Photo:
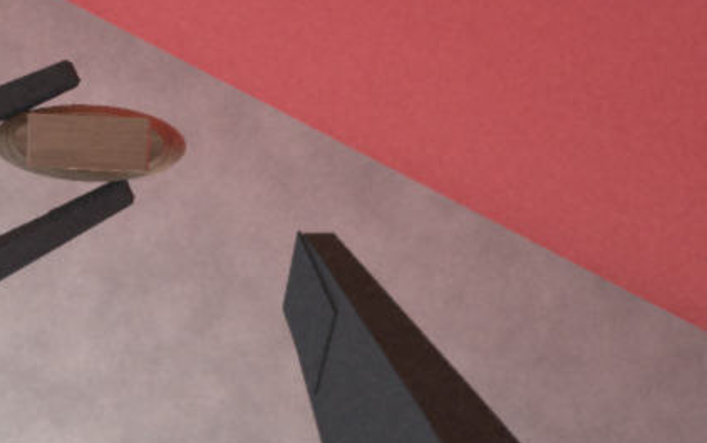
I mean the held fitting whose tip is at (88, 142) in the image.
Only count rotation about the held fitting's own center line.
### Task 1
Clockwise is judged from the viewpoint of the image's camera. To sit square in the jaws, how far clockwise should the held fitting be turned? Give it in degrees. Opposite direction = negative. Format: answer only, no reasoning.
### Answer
-27.6
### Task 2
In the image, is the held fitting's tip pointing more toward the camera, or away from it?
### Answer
toward
